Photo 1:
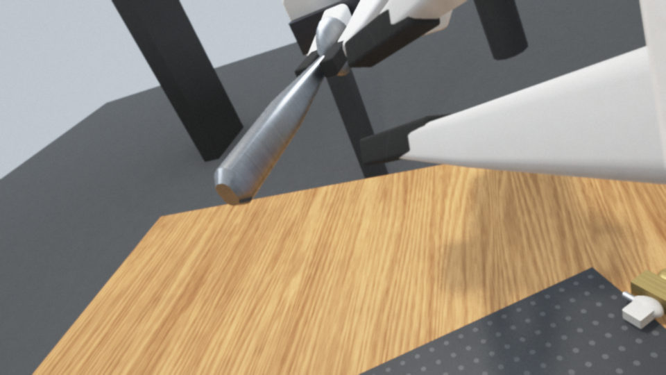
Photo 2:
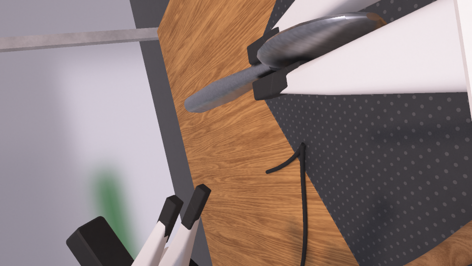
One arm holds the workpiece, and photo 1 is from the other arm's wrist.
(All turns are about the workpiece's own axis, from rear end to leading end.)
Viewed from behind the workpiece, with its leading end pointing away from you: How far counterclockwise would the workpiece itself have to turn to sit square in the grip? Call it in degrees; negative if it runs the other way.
8
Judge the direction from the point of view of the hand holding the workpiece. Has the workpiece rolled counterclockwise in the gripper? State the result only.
No
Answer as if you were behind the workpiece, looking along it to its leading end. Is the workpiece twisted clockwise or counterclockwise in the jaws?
Clockwise
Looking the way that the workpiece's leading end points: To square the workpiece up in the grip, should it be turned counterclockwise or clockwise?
Counterclockwise
